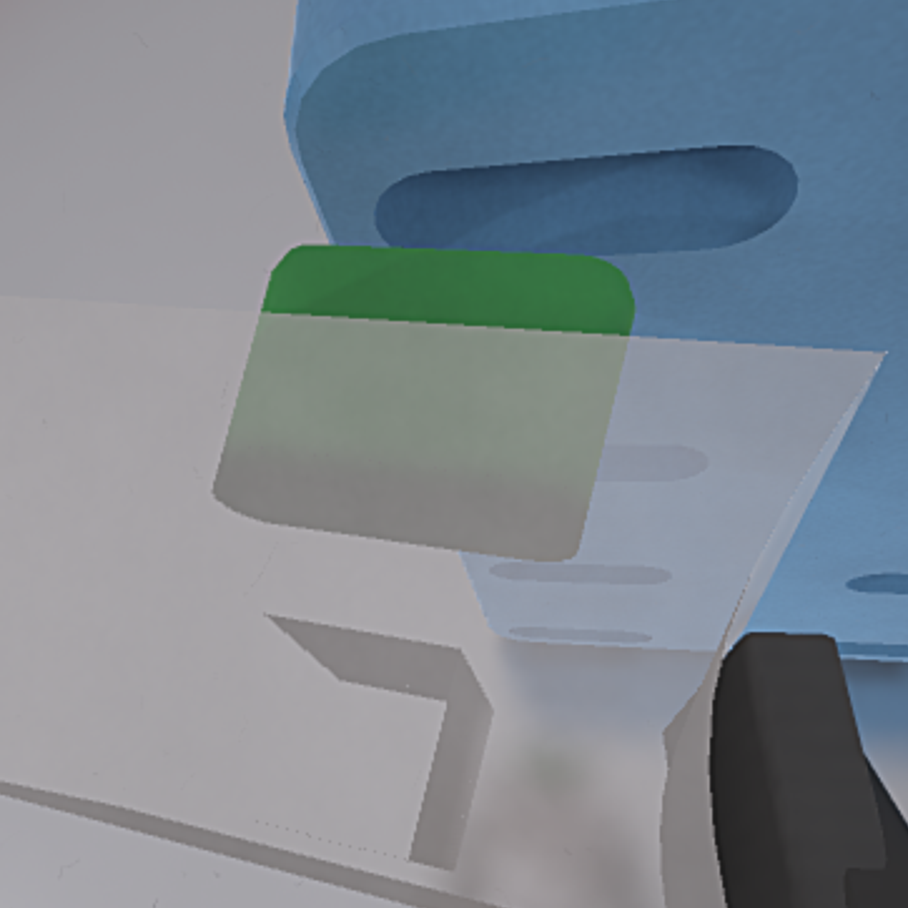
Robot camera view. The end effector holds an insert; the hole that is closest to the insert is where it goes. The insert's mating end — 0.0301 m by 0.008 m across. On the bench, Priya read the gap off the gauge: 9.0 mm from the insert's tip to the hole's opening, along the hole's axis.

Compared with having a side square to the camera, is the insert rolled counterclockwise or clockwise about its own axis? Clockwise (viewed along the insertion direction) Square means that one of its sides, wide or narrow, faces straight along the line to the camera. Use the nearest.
Counterclockwise
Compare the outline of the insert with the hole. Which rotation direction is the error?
Counterclockwise
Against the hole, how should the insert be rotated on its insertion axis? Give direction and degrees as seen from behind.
Clockwise 1.6°
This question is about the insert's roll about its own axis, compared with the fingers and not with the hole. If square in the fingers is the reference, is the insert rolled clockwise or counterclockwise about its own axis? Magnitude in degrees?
Counterclockwise, 18.4°
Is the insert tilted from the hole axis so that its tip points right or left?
Right
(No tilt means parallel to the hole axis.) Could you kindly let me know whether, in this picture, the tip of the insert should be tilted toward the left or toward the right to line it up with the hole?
The tip should be tilted toward the left.
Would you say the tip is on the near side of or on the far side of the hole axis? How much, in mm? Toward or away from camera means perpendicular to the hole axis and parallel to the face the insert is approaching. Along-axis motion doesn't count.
Near side, 4.0 mm
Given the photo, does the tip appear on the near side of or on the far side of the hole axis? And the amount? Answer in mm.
Near side, 4.0 mm
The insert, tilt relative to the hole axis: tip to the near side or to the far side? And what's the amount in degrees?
Far side, 2.0°
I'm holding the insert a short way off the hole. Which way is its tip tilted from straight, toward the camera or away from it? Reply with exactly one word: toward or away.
away
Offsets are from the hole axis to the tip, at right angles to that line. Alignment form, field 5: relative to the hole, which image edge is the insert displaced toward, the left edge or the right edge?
Left edge
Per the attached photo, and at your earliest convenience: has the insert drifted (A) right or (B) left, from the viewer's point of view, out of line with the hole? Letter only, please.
B
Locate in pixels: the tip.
(447, 281)
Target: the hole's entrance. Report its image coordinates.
(573, 212)
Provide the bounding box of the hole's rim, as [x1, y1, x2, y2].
[374, 145, 798, 264]
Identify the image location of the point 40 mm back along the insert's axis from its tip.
(324, 762)
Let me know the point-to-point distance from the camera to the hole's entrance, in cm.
9.1 cm
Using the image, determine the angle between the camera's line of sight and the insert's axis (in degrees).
56.7°
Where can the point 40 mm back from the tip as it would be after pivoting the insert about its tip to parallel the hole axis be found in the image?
(393, 775)
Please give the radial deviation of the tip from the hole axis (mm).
10.4 mm
